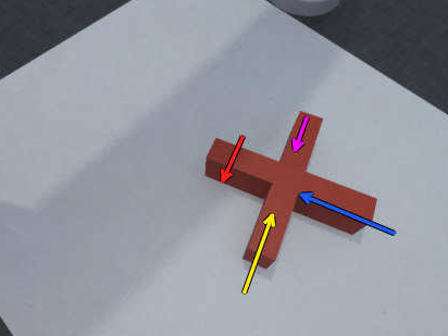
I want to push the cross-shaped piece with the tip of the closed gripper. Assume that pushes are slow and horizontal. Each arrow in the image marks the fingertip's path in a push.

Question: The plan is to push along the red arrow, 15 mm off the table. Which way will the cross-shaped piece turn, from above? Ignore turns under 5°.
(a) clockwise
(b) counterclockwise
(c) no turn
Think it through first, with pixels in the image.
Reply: The push goes from [242, 137] to [223, 180].
In the image, it goes mostly down.
The center of mass is at [284, 186].
The push's line passes left of the center of mass.
Pushing down, left of the center of mass, turns it counterclockwise.
Answer: b
